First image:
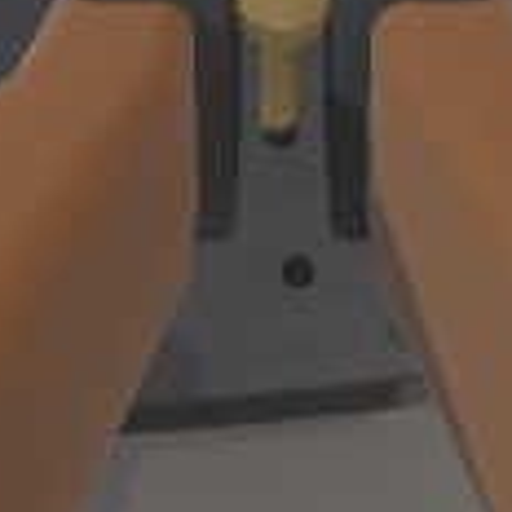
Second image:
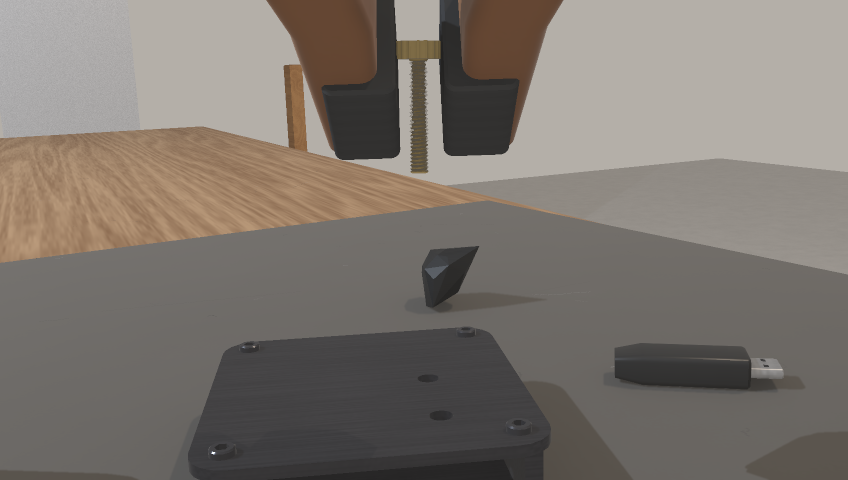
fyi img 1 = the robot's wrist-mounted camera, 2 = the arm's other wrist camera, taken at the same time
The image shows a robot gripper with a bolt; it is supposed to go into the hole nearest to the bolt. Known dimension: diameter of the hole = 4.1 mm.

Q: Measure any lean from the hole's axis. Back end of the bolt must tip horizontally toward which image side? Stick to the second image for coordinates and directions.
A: Left
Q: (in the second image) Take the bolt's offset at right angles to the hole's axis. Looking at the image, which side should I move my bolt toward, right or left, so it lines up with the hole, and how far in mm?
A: Right, 2 mm
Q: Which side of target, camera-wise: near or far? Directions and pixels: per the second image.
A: Near.
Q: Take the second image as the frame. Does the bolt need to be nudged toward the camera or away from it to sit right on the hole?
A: Away from it
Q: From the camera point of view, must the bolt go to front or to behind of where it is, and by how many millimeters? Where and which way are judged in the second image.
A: To behind, 1 mm
